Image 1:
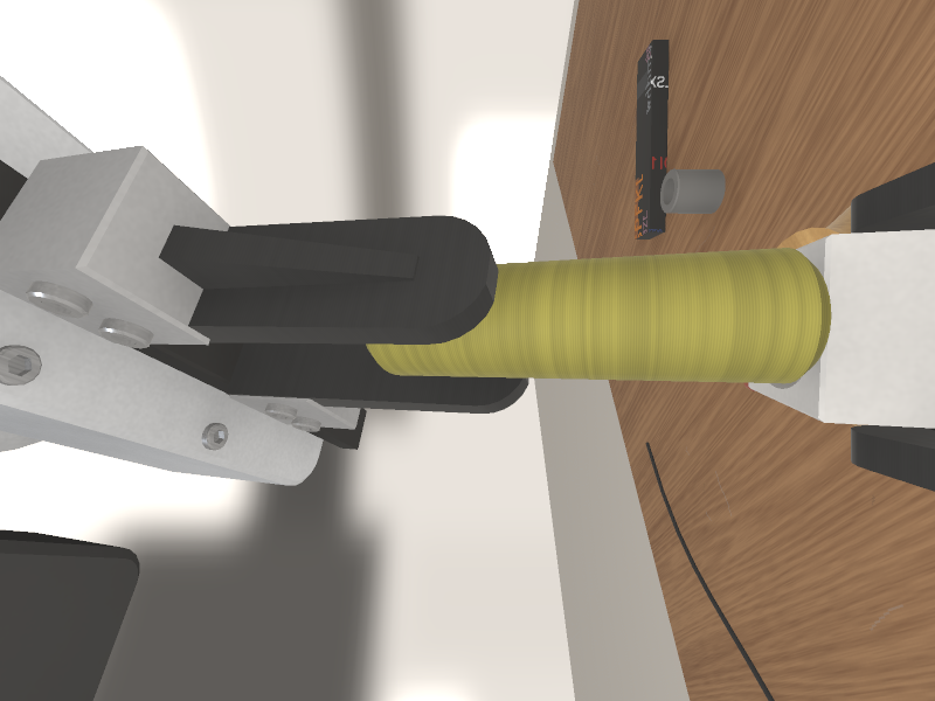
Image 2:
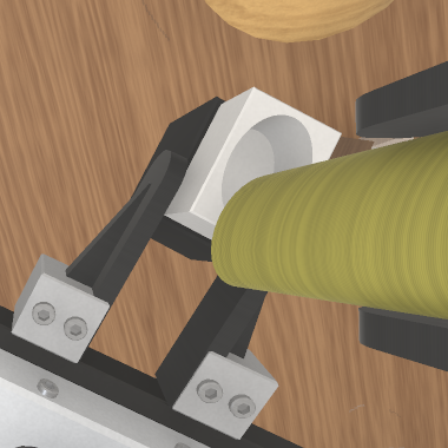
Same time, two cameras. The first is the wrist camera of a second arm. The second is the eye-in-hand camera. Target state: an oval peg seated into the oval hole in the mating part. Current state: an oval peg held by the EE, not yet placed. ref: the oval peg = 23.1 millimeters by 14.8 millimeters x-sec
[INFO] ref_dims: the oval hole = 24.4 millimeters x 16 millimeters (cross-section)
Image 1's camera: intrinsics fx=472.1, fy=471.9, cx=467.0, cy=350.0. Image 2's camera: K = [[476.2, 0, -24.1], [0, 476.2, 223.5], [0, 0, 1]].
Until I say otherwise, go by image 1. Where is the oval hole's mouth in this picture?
(778, 328)
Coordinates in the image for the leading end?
(791, 315)
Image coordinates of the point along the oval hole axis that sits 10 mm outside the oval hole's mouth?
(696, 328)
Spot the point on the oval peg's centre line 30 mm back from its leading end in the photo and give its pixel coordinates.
(523, 320)
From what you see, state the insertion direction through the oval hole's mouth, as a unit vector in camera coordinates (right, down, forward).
[0.96, 0.02, -0.29]
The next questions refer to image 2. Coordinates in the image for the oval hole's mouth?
(267, 172)
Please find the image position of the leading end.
(252, 230)
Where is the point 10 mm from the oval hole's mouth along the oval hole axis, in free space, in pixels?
(302, 164)
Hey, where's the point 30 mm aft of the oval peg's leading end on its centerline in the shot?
(388, 223)
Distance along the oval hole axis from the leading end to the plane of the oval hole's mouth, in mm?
2.4 mm
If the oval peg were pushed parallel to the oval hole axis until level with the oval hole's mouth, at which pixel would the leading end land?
(245, 230)
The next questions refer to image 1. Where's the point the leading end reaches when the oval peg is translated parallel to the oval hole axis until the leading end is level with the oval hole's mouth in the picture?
(817, 315)
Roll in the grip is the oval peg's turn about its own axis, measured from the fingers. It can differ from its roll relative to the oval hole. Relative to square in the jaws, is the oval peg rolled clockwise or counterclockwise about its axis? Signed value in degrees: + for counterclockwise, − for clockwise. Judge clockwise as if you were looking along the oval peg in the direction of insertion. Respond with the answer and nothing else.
-30
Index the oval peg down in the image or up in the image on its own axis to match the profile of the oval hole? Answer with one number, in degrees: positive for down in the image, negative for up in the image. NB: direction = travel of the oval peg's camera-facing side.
-3
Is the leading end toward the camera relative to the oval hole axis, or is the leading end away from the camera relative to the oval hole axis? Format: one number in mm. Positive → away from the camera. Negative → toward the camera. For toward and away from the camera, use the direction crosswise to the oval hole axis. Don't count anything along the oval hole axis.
-12.3
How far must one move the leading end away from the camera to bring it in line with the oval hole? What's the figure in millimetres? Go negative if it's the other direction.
+12.3
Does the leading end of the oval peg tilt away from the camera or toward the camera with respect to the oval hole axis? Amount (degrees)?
Toward, 1 degree
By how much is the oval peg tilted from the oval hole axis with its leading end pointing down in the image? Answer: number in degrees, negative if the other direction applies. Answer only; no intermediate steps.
-1
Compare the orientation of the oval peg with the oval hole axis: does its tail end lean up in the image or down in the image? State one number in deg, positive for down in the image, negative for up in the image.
+1
